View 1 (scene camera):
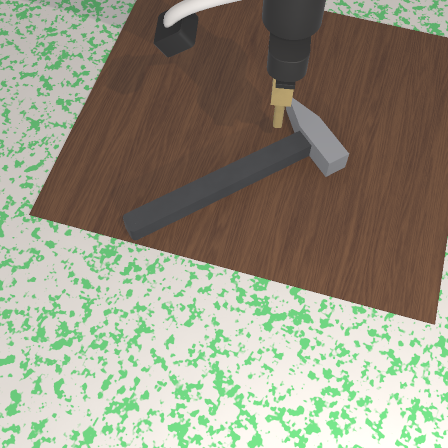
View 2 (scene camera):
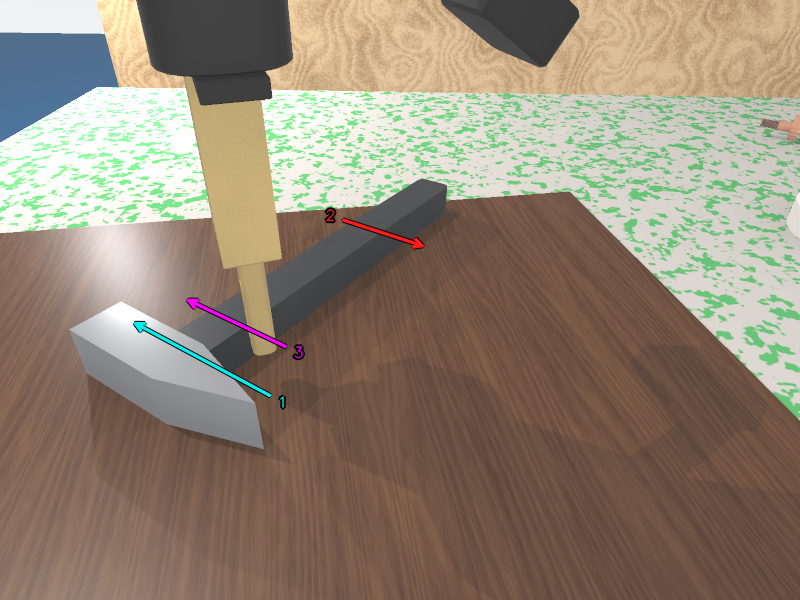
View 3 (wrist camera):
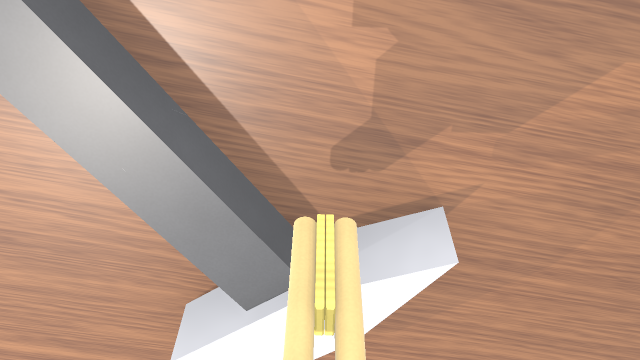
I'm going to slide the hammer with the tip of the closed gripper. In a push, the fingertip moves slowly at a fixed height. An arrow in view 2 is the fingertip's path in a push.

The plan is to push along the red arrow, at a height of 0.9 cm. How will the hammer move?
It slides, and turns clockwise by about 20° (seen from above).

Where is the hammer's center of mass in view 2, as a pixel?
(188, 351)
